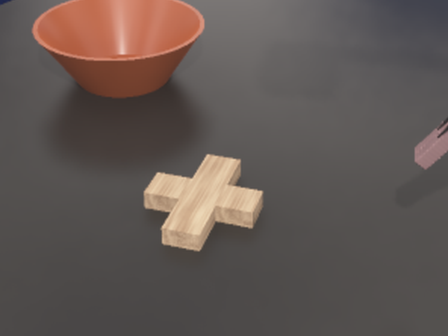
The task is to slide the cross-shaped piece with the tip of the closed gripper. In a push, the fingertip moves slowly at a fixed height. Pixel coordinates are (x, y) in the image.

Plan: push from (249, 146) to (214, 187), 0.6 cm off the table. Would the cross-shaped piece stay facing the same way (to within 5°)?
Yes.
